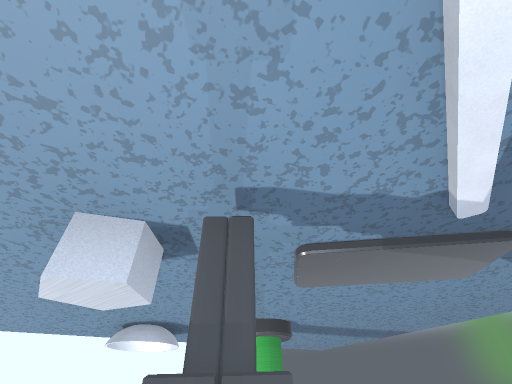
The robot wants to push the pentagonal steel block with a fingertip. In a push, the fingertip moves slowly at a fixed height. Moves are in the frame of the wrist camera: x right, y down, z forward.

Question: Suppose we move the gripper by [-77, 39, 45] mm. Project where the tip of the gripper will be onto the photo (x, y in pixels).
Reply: [125, 274]

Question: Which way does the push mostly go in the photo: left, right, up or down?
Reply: left

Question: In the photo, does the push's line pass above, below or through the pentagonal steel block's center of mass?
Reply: Below it

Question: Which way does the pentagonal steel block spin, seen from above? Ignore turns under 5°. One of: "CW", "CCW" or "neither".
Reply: CW

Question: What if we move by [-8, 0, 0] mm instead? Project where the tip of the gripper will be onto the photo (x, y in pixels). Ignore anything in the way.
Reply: [215, 226]
